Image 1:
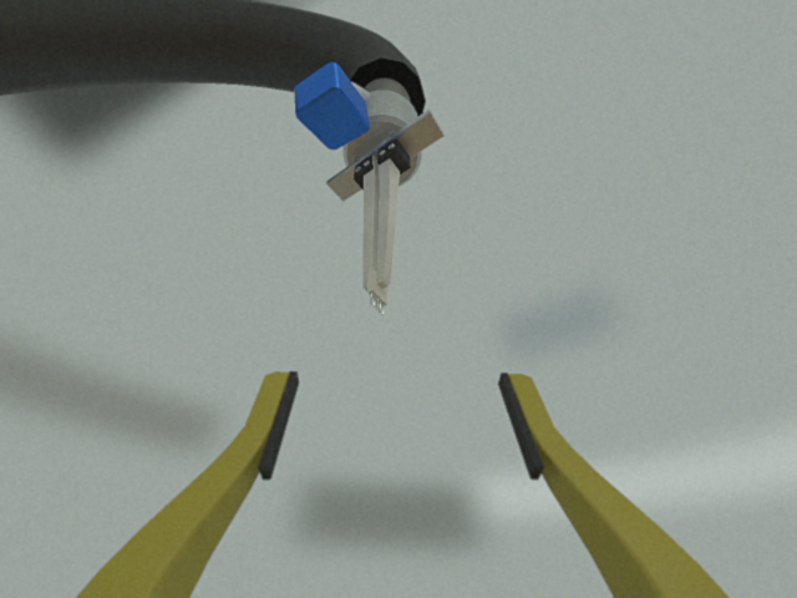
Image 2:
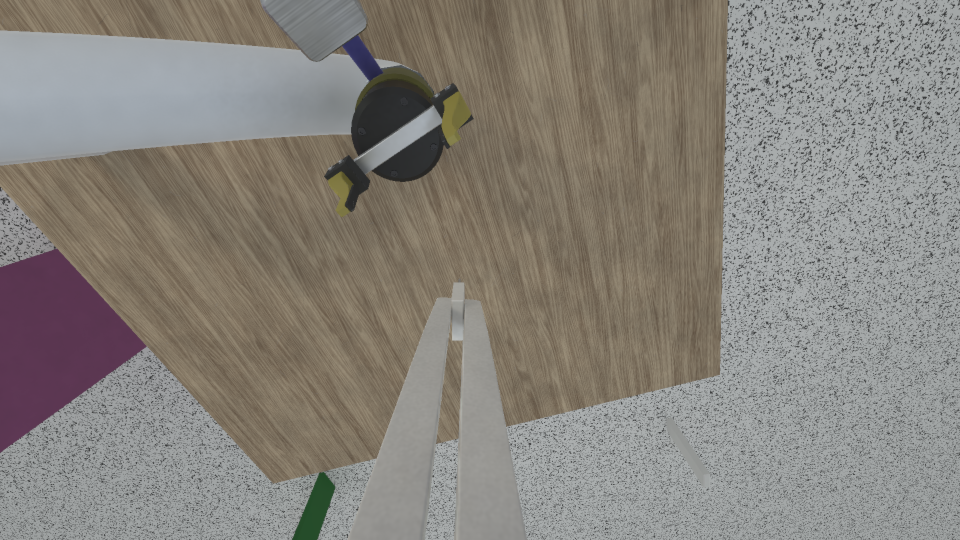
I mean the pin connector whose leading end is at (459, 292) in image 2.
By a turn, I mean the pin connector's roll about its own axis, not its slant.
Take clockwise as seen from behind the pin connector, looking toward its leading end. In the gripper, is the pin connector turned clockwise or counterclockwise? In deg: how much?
5° counterclockwise
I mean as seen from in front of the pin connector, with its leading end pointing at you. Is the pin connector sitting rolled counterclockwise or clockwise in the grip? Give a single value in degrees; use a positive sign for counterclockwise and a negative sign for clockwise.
-5
